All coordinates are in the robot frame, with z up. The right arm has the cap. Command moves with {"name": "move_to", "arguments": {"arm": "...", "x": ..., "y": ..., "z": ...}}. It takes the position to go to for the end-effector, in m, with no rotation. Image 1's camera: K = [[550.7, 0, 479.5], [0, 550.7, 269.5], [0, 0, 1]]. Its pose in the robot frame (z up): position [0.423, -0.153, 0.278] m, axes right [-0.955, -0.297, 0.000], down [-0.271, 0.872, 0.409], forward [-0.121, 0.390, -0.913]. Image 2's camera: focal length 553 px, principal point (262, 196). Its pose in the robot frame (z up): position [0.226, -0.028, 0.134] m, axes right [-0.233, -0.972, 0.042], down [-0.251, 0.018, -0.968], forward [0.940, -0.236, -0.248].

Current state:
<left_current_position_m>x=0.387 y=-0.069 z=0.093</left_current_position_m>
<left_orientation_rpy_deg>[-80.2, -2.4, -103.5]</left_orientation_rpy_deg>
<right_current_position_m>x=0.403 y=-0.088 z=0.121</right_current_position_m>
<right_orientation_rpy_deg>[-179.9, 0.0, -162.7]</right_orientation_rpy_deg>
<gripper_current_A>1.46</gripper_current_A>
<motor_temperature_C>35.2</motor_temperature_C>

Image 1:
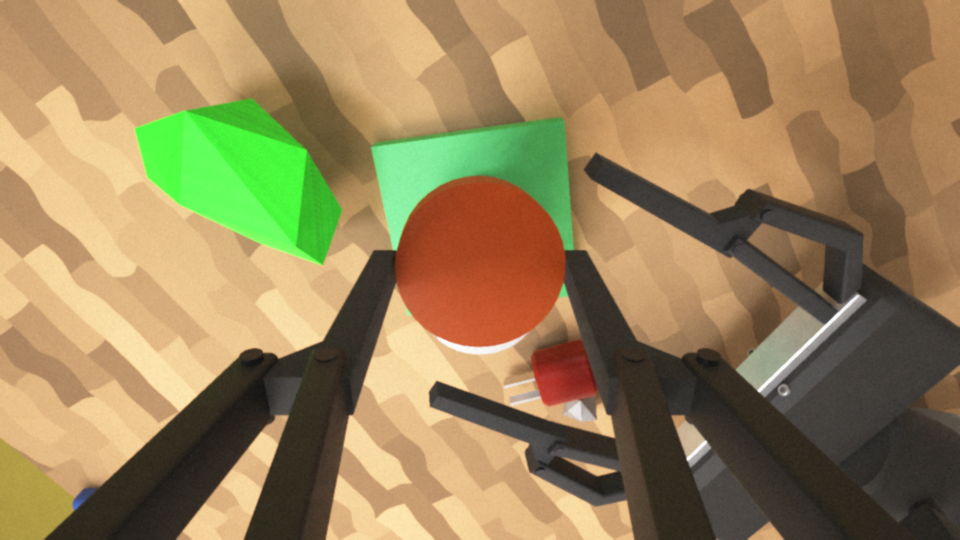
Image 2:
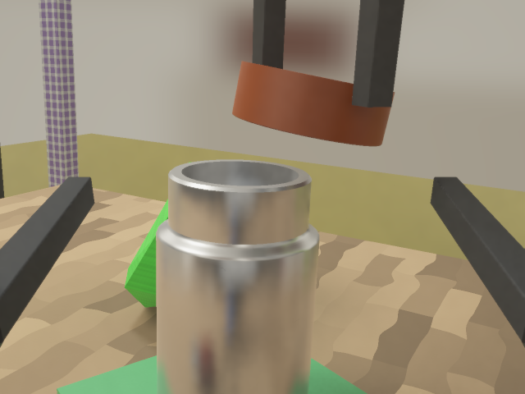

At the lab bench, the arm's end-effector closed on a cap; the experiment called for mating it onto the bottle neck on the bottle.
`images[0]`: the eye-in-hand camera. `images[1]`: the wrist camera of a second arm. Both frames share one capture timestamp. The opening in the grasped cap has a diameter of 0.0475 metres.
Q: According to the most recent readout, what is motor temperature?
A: 35.2 C

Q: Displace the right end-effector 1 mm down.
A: {"name": "move_to", "arguments": {"arm": "right", "x": 0.403, "y": -0.088, "z": 0.120}}
